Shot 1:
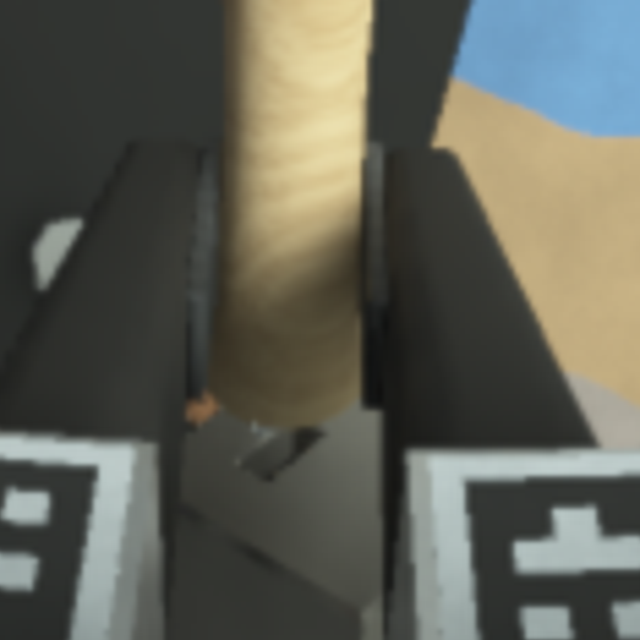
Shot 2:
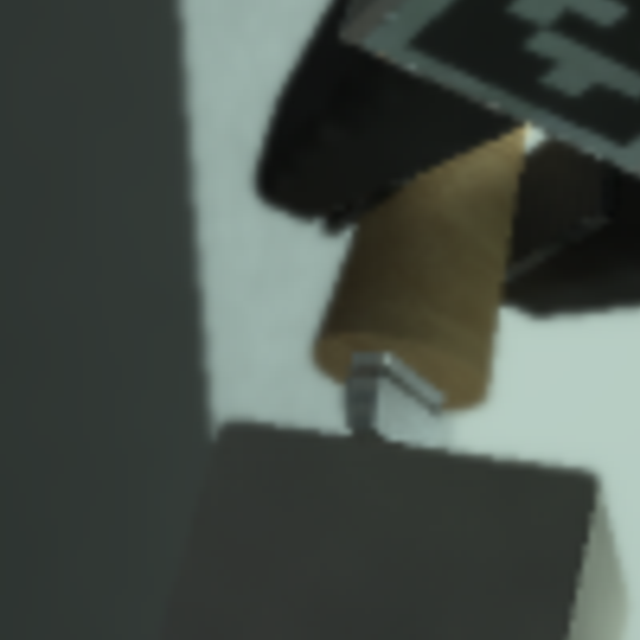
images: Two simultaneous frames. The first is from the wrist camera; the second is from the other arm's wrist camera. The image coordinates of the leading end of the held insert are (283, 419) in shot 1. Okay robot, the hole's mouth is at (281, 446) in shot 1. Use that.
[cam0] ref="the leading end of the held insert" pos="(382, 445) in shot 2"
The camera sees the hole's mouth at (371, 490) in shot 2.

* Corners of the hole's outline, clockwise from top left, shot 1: (237, 461), (295, 414), (325, 431), (268, 480)
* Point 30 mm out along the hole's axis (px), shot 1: (294, 168)
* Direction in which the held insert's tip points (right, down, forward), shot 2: [-0.22, 0.86, -0.45]
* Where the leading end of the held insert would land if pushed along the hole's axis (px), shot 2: (371, 490)
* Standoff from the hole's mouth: 3 mm
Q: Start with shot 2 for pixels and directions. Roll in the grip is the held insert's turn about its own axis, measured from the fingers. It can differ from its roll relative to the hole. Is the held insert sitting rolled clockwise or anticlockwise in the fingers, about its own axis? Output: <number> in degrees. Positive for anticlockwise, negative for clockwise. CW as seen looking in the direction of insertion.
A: 30.0
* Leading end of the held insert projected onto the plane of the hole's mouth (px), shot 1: (281, 446)
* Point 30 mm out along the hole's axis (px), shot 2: (462, 120)
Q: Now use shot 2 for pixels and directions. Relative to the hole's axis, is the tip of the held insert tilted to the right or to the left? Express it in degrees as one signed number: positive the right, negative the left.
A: 0.4
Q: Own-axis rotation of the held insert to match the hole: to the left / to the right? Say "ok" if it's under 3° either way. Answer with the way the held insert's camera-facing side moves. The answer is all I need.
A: Right
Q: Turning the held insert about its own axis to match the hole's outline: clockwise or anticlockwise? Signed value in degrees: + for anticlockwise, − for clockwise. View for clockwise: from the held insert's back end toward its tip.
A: 22.3
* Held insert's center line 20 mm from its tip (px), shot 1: (289, 237)
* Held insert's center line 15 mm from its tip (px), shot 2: (428, 254)
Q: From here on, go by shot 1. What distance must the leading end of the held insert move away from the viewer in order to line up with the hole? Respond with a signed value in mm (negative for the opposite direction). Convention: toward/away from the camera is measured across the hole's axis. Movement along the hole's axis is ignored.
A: 0
